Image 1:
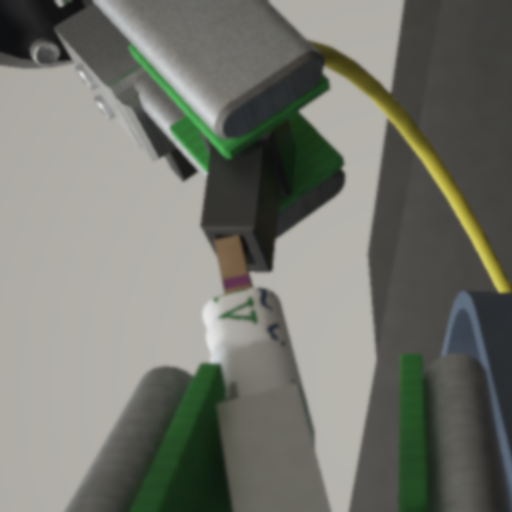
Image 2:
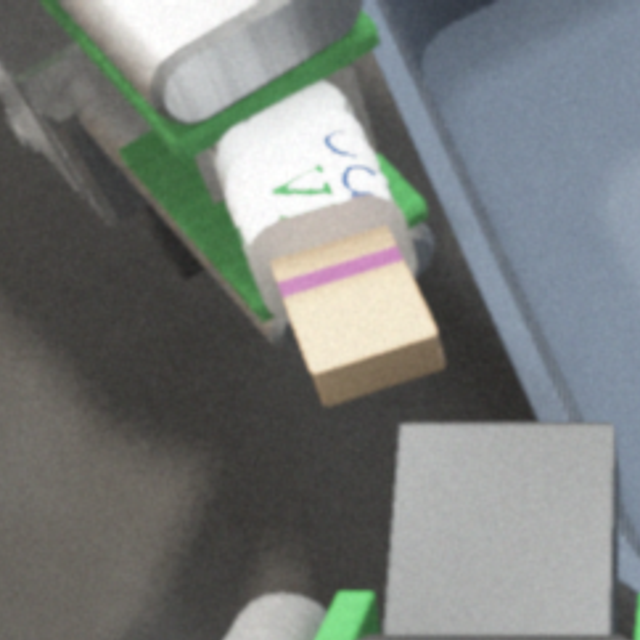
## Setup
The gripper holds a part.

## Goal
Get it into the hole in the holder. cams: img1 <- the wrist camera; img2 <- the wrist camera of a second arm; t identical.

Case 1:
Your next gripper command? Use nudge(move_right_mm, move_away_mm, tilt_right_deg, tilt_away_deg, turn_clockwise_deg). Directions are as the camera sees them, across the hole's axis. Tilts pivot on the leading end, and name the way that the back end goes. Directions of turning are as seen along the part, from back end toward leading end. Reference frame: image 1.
nudge(0.3, 9.7, -11, 28, 0)
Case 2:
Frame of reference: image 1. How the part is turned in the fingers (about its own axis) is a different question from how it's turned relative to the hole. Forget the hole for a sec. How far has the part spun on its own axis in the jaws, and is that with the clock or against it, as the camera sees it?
2.4 degrees against the clock
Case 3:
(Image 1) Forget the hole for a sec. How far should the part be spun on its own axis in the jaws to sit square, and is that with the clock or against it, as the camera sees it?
2.4 degrees with the clock
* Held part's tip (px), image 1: (234, 263)
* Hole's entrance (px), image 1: (238, 252)
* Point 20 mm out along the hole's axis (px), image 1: (222, 386)
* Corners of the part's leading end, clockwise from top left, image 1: (214, 240), (237, 235), (252, 285), (230, 290)
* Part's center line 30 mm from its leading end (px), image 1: (271, 437)
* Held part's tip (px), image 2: (381, 370)
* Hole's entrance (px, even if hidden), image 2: (515, 446)
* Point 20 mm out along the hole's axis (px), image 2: (528, 176)
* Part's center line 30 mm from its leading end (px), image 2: (282, 137)
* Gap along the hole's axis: 6.7 mm
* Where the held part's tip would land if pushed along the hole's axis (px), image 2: (373, 464)
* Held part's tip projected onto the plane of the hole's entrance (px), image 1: (239, 216)
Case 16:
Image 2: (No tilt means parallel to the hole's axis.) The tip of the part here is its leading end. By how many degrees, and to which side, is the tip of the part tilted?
18.6° to the right
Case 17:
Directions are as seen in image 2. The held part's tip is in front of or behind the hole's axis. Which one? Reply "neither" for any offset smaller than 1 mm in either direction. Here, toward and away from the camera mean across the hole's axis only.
Behind
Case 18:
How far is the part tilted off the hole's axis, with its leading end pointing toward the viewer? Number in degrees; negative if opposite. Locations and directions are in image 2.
23.8
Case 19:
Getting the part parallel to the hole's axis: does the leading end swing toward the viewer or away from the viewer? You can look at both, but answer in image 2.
Away
